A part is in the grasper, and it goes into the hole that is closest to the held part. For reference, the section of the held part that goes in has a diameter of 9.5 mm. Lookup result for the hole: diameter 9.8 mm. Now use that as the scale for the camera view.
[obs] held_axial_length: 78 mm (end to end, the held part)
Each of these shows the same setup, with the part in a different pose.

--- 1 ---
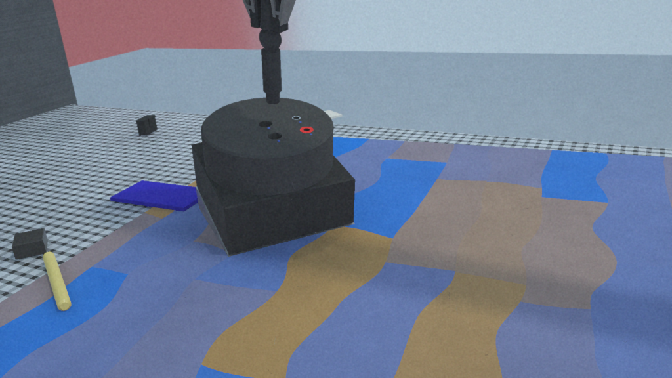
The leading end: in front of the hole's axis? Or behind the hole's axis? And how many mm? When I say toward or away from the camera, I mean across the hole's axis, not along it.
0.0 mm

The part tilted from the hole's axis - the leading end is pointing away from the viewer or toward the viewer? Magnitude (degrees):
0°

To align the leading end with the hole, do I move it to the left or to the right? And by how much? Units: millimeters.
0.0 mm
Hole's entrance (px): (274, 135)
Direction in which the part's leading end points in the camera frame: [-0.02, 0.84, 0.54]
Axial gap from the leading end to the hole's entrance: 26.1 mm

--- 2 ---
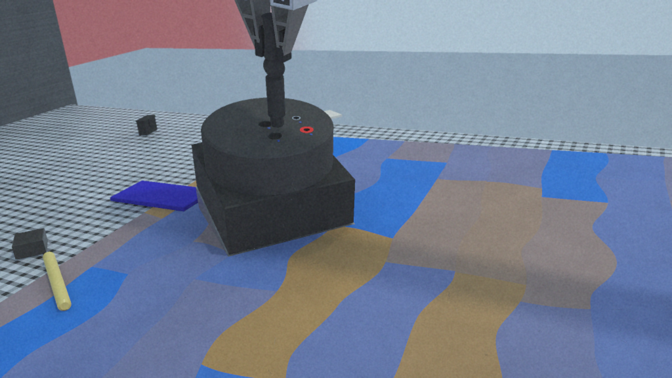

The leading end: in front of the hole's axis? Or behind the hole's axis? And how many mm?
Behind, 5.0 mm

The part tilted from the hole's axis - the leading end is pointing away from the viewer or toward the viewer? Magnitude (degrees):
Away, 3°

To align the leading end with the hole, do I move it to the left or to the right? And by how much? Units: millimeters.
Left, 2.3 mm
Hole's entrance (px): (274, 135)
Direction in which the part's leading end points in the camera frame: [-0.01, 0.81, 0.59]
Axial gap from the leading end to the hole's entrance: 6.3 mm

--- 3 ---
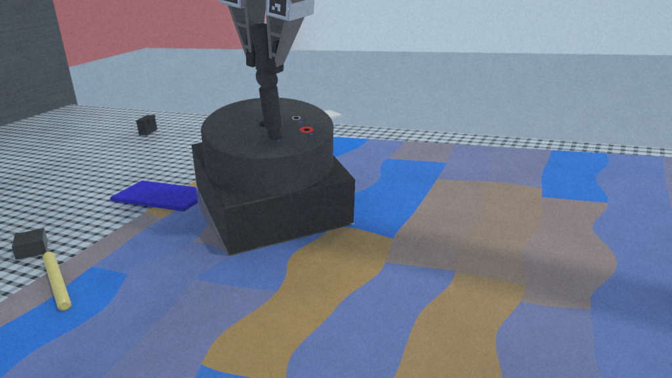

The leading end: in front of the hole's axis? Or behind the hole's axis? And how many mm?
In front, 5.4 mm

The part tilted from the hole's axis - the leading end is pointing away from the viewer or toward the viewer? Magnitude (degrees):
Away, 2°

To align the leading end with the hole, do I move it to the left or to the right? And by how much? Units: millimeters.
Left, 0.3 mm
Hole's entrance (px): (274, 135)
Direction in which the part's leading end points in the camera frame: [0.07, 0.81, 0.58]
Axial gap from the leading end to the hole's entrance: 2.8 mm

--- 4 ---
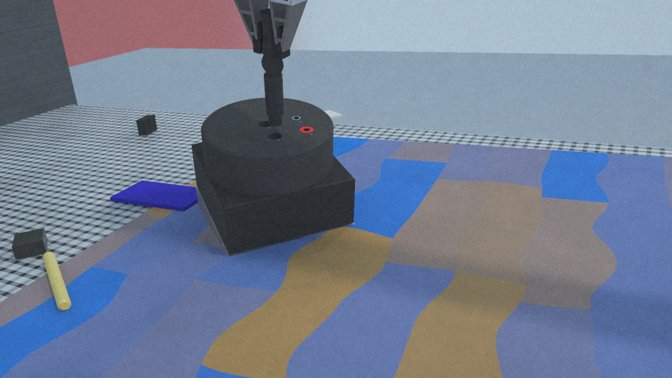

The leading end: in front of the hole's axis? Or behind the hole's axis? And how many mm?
In front, 1.0 mm

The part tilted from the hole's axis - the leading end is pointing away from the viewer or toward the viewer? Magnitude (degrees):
Away, 2°

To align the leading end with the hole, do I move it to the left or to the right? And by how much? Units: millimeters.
Left, 1.1 mm
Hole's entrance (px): (274, 135)
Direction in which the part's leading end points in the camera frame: [-0.01, 0.82, 0.57]
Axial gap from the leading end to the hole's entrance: 10.2 mm

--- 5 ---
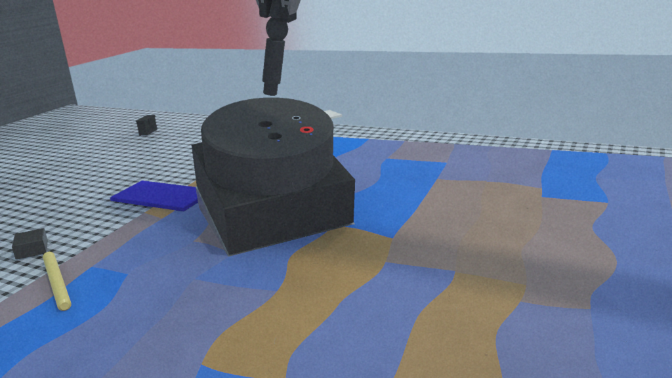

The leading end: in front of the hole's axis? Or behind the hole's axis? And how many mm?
Behind, 3.4 mm

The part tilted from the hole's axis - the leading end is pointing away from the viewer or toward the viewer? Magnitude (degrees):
Toward, 9°

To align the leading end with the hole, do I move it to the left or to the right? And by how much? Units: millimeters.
Right, 1.8 mm
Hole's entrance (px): (274, 135)
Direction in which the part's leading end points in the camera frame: [-0.15, 0.91, 0.39]
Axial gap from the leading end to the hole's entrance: 30.2 mm

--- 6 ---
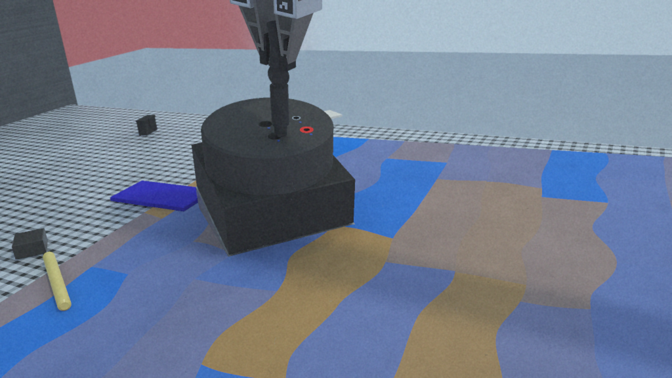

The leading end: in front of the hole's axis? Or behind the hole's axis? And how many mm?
In front, 3.3 mm

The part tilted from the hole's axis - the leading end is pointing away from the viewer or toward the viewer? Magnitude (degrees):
Away, 1°

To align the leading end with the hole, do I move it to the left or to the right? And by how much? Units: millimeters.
Left, 4.5 mm
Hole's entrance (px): (274, 135)
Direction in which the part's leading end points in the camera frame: [-0.01, 0.83, 0.56]
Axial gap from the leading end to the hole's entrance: 3.1 mm

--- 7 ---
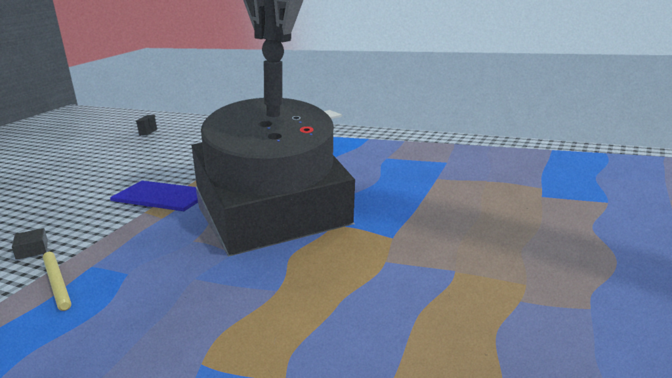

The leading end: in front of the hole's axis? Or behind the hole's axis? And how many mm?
In front, 4.2 mm

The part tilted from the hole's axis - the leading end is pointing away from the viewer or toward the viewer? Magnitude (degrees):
Toward, 10°

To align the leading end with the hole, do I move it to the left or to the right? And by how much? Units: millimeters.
Right, 0.2 mm
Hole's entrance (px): (274, 135)
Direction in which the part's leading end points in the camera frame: [-0.03, 0.92, 0.39]
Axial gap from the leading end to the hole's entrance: 18.0 mm
